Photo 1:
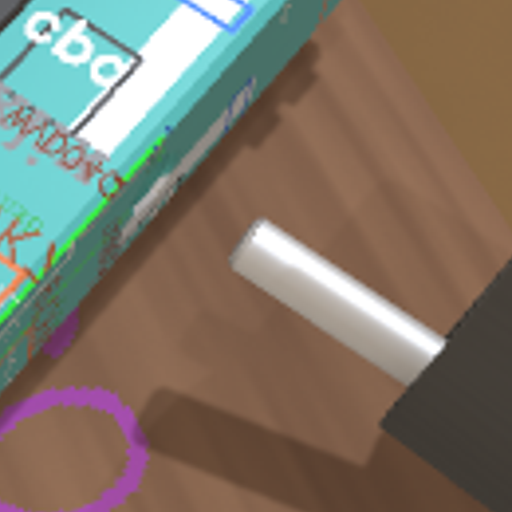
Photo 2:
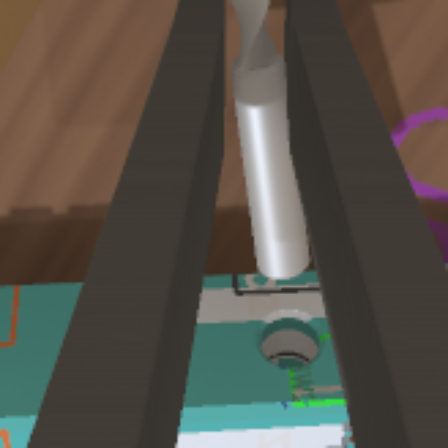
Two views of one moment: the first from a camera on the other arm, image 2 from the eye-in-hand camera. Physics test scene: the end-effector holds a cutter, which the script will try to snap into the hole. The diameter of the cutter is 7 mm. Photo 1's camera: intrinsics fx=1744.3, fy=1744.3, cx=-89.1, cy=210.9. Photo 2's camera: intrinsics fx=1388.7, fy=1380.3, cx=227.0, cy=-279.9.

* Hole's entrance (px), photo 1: (154, 182)
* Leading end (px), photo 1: (242, 239)
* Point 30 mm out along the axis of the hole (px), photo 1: (366, 327)
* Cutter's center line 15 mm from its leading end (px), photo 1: (349, 311)
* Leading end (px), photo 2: (284, 266)
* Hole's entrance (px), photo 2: (290, 338)
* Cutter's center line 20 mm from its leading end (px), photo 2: (266, 134)
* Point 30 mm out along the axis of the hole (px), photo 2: (296, 174)
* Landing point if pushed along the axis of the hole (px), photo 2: (281, 330)
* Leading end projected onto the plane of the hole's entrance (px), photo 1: (158, 182)

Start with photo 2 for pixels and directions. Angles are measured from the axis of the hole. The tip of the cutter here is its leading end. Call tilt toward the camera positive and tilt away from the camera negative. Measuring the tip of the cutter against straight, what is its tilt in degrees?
+11°

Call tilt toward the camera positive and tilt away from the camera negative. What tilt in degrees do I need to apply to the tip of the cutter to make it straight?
-11°

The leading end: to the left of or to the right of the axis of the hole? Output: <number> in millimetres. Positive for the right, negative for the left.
-1

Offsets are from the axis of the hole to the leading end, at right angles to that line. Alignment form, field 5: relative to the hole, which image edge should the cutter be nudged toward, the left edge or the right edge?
Right edge

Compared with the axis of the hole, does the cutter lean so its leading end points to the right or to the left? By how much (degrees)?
8 degrees right

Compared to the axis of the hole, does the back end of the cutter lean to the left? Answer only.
Yes

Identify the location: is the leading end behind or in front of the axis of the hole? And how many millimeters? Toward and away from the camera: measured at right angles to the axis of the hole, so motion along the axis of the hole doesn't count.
1 mm behind

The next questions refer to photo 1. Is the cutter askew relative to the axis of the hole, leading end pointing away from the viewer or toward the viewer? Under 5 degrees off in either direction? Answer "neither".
Toward

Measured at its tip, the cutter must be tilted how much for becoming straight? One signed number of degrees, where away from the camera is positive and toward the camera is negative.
+14°
